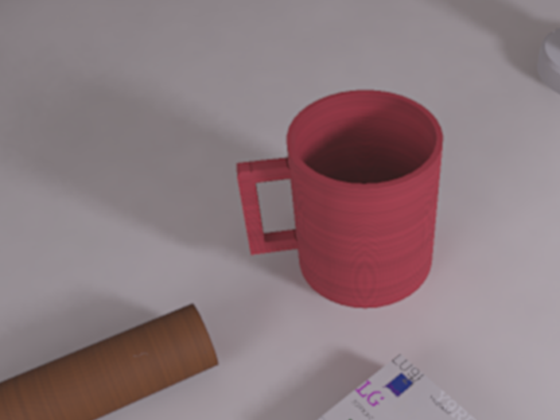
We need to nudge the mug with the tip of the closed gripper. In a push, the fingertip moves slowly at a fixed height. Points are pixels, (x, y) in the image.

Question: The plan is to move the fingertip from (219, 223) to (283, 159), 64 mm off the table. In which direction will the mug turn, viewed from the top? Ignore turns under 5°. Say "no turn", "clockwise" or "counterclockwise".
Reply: clockwise
